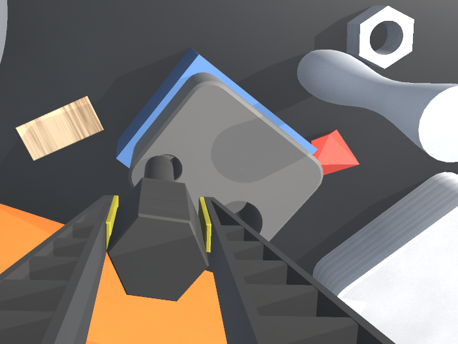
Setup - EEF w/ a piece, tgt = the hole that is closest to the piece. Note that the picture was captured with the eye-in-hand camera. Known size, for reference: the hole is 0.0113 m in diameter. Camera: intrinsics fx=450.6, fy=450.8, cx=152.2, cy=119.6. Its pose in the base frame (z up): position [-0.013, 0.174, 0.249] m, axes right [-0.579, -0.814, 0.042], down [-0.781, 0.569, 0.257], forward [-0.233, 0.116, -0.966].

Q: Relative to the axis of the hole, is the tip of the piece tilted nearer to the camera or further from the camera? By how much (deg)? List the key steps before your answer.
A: If it were straight, the piece would be seen about 18° from end-on
It's seen about 18° from end-on
Its tail end leans 18 - 18 = 0°
Answer: 0°
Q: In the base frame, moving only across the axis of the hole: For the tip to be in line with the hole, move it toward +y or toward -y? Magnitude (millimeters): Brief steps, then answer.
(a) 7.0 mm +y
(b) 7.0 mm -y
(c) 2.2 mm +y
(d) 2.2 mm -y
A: Move to the right ≈ 3.0 mm, along [-0.56, -0.82, 0.06]
Move further from the camera ≈ 0.4 mm, along [-0.82, 0.57, 0.05]
y: 3.0 × -0.82 + 0.4 × 0.57 = -2.2 mm
Answer: d
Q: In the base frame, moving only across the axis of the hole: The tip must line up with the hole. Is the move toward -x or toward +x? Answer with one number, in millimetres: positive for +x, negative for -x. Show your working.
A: Move to the right ≈ 3.0 mm, along [-0.56, -0.82, 0.06]
Move further from the camera ≈ 0.4 mm, along [-0.82, 0.57, 0.05]
x: 3.0 × -0.56 + 0.4 × -0.82 = -2.0 mm
Answer: -2.0
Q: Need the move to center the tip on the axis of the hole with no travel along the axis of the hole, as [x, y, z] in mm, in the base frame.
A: [-2.0, -2.3, 0.2]
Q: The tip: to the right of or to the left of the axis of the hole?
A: left
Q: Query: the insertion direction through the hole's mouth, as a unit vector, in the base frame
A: [-0.07, -0.02, -1.00]
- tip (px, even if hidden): (158, 168)
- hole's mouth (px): (166, 169)
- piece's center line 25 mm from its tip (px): (158, 192)
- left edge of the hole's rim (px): (152, 169)
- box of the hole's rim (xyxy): [152, 155, 181, 182]
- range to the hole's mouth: 17.6 cm
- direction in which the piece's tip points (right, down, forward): [0.02, -0.21, 0.98]
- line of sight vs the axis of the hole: 18°
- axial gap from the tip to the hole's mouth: 0.2 mm
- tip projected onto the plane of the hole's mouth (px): (158, 168)
